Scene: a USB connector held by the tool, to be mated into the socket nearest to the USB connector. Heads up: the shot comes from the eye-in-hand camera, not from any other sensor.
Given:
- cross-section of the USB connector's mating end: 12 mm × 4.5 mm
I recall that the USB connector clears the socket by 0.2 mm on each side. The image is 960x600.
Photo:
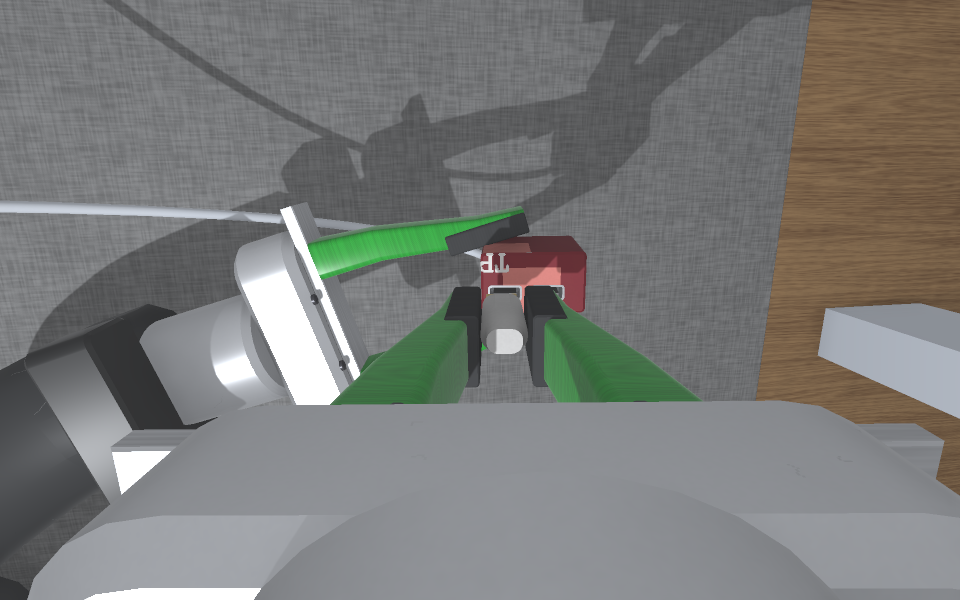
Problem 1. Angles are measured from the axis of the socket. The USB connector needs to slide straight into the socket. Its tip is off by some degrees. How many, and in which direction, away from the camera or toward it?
2 degrees, away from the camera.
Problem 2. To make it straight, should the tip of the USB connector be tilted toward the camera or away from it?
The tip should be tilted 2° toward the camera.
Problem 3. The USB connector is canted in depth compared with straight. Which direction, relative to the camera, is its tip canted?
Away from the camera
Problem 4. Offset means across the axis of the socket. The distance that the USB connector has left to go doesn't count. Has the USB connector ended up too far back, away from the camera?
No
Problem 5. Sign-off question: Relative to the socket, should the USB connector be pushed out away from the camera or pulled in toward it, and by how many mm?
Out away from the camera, 0.8 mm
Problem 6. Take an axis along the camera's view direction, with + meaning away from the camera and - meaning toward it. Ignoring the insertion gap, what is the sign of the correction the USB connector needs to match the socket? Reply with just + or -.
+
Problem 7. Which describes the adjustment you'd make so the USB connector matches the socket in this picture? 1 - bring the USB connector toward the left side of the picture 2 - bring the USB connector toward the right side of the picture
2
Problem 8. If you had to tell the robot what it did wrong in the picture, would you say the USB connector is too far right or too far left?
I'd say it's too far left.
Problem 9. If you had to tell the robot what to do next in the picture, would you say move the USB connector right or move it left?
I'd say move it right.
